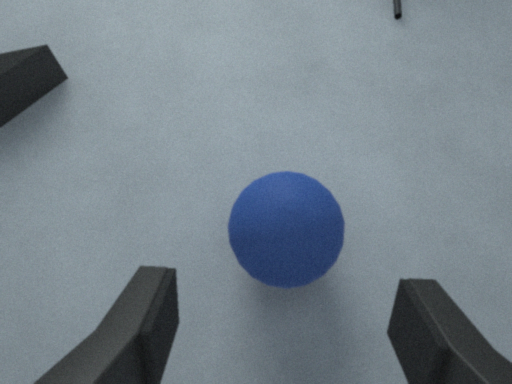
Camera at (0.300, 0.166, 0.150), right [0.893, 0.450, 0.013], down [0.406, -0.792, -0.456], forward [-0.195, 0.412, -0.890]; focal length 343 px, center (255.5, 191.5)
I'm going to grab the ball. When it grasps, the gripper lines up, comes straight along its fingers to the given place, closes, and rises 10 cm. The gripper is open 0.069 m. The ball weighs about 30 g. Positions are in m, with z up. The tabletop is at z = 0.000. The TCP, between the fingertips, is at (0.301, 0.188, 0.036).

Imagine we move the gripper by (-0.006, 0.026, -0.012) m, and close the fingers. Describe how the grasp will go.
It's held firmly, and lifts cleanly.

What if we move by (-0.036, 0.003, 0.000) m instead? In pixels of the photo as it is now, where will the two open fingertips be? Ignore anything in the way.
(95, 239) and (294, 248)

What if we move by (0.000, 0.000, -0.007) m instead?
(182, 299) and (384, 309)

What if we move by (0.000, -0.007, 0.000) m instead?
(165, 317) and (385, 327)
